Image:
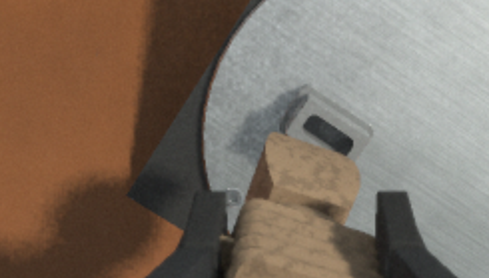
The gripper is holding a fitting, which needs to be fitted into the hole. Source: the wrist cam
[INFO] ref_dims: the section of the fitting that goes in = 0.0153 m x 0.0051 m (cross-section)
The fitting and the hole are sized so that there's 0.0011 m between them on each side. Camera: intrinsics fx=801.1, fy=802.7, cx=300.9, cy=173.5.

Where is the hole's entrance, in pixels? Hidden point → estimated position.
(328, 136)

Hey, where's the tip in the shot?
(301, 148)

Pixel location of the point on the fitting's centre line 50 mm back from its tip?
(302, 230)

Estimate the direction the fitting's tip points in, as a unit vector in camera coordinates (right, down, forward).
[0.00, -0.41, 0.91]

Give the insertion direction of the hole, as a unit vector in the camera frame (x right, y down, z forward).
[-0.02, -0.23, 0.97]

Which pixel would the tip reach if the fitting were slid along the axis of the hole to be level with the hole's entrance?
(300, 134)

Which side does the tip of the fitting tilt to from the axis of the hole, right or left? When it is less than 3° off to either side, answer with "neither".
neither

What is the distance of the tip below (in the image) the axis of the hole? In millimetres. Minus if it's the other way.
-1

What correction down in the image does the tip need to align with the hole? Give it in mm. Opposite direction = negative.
1

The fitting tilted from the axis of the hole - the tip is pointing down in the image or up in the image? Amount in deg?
Up, 11°

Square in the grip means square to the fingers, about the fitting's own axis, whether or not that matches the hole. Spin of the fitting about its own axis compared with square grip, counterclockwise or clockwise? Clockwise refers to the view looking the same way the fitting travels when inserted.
Clockwise

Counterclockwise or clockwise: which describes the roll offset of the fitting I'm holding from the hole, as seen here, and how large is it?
Counterclockwise, 14°.

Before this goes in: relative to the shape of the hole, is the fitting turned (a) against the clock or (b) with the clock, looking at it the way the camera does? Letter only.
a
